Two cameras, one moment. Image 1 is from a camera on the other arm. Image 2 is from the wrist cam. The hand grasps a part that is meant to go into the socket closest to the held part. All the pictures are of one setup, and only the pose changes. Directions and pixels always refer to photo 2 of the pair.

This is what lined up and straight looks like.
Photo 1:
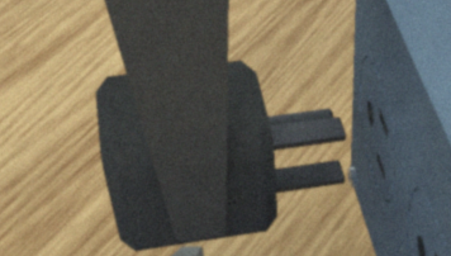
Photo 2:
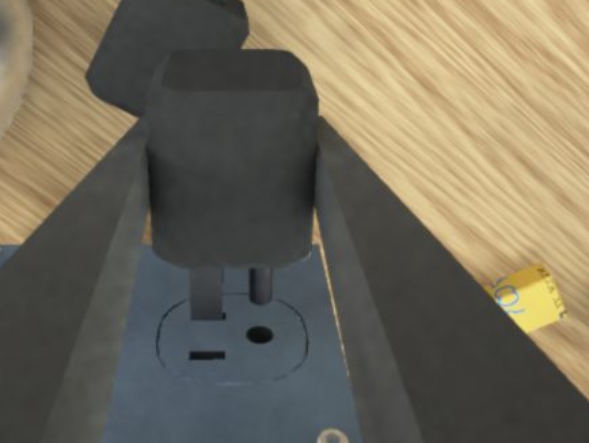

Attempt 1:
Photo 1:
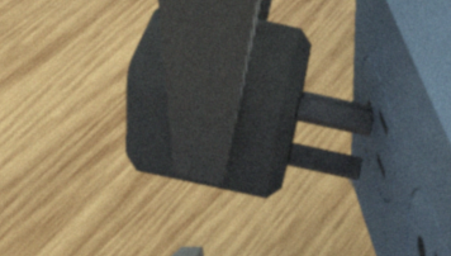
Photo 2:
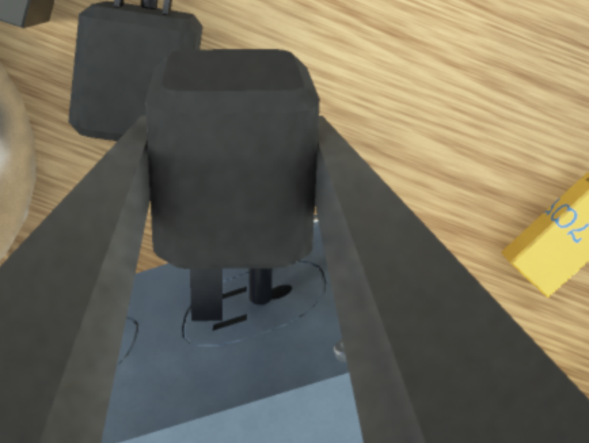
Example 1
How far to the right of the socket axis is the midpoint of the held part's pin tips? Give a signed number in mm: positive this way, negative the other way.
-4.1
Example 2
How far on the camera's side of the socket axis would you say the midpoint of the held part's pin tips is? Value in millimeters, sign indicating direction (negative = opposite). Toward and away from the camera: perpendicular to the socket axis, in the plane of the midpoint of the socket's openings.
2.1

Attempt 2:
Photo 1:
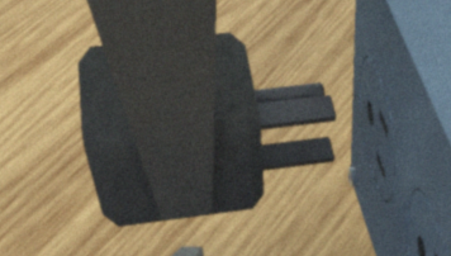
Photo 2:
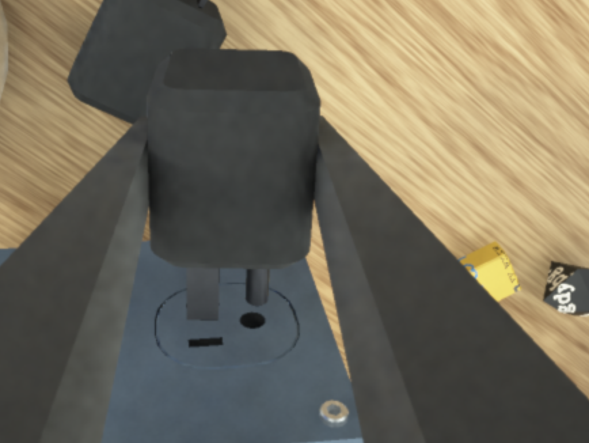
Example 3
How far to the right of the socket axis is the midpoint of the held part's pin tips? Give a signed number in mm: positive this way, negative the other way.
0.4
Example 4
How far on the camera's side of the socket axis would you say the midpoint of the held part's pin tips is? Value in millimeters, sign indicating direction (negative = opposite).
7.3
